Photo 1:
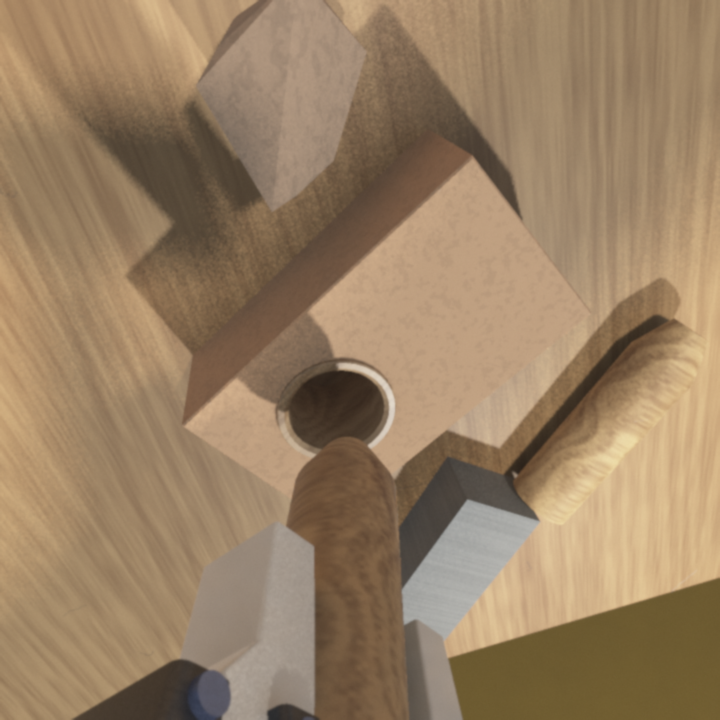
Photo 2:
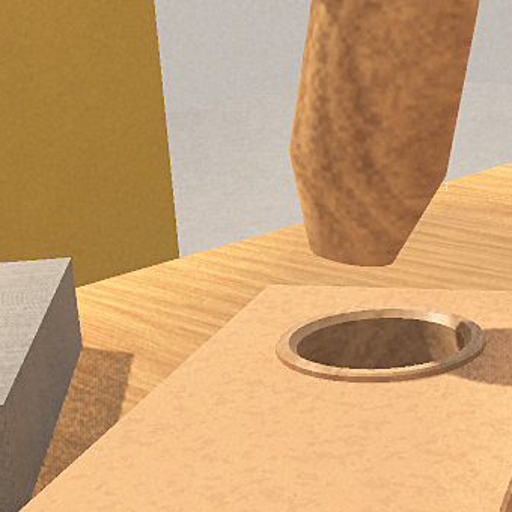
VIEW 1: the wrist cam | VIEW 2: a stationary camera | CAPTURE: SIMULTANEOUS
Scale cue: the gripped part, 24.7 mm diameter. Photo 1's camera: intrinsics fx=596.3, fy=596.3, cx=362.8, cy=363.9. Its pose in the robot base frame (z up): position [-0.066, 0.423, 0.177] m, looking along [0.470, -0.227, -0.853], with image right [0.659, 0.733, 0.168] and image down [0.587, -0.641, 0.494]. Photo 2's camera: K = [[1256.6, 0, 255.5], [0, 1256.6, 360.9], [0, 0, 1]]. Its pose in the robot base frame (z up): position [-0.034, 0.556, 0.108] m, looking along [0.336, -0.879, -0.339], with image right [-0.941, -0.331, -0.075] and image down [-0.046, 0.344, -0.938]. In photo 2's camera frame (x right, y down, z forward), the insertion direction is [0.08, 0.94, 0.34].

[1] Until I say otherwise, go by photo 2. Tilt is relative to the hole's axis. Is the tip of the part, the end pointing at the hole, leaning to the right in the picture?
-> No
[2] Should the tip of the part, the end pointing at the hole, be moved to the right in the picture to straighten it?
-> Yes
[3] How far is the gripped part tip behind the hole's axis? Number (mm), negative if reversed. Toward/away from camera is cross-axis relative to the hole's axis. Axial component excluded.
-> +4
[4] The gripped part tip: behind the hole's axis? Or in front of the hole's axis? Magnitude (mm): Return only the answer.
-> 4 mm behind
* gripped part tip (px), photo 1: [347, 459]
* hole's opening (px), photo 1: [337, 414]
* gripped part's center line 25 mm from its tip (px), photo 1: [343, 521]
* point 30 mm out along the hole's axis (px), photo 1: [354, 487]
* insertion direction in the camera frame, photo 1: [-0.17, -0.49, 0.85]
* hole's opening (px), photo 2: [379, 337]
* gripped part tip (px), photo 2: [351, 254]
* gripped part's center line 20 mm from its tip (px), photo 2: [372, 129]
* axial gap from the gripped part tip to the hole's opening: 13 mm
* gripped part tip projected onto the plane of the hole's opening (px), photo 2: [355, 329]
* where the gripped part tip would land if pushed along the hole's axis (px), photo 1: [341, 430]
